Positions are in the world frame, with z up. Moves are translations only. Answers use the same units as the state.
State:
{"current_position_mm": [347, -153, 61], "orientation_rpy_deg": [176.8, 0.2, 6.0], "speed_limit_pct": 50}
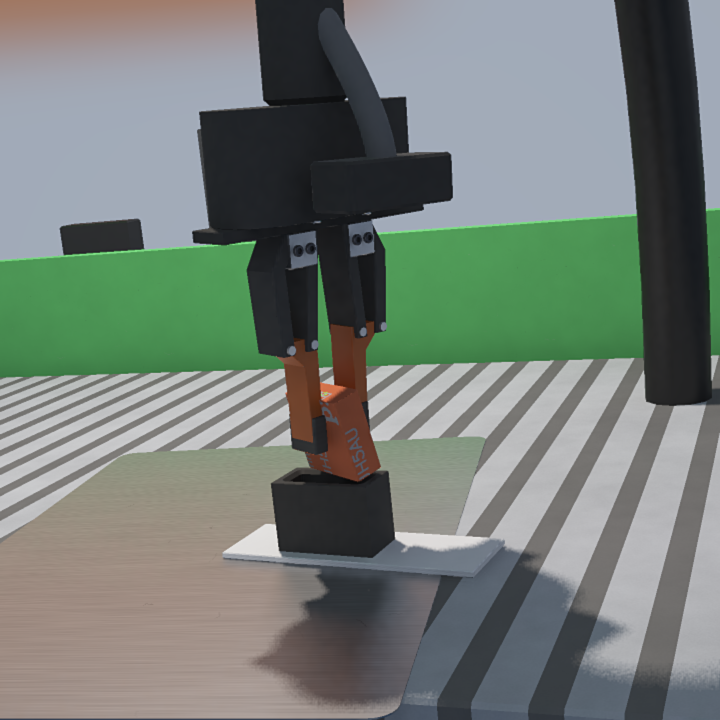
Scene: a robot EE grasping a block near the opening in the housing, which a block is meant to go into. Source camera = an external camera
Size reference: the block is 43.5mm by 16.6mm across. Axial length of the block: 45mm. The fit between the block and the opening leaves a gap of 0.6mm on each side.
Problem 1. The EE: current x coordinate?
347

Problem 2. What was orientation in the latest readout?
[176.8, 0.2, 6.0]
